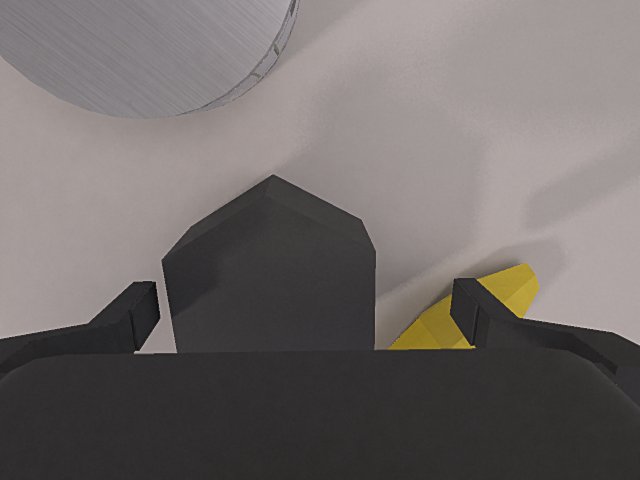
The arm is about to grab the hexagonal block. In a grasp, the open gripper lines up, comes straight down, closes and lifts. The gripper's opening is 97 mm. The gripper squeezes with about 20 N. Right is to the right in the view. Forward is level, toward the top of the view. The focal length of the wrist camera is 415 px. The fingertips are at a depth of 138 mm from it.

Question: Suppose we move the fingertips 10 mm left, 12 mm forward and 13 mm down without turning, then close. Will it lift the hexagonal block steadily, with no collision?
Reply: Yes.
